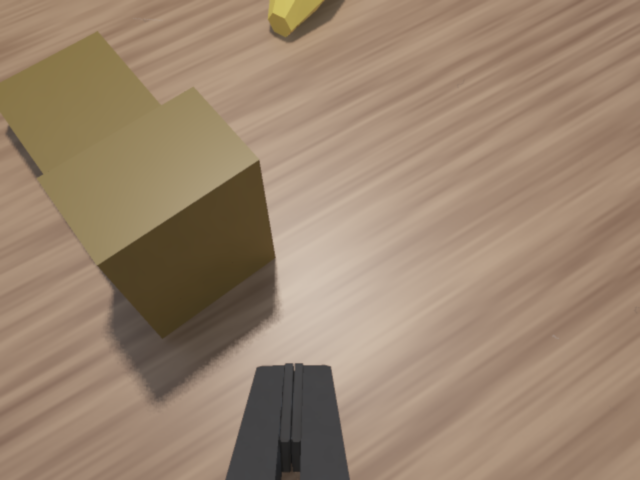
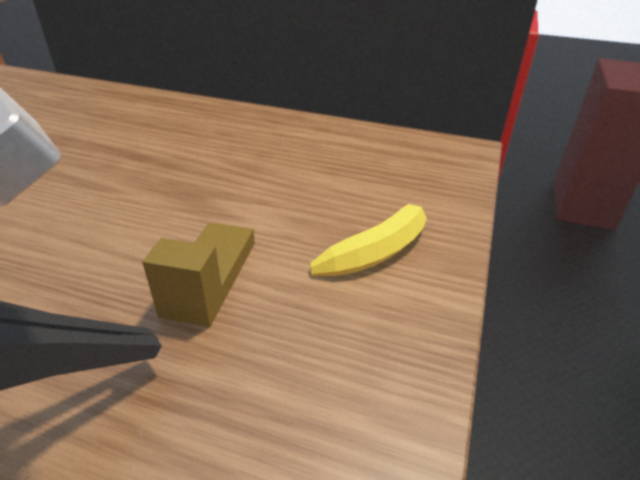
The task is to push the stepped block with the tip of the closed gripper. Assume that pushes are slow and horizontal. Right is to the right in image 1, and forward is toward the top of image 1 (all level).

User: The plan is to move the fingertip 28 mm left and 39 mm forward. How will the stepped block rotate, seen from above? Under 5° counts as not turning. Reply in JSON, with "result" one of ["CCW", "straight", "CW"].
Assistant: {"result": "straight"}

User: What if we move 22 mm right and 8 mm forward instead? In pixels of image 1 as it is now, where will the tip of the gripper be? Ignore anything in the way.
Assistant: [383, 346]

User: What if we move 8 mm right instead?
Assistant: [328, 377]
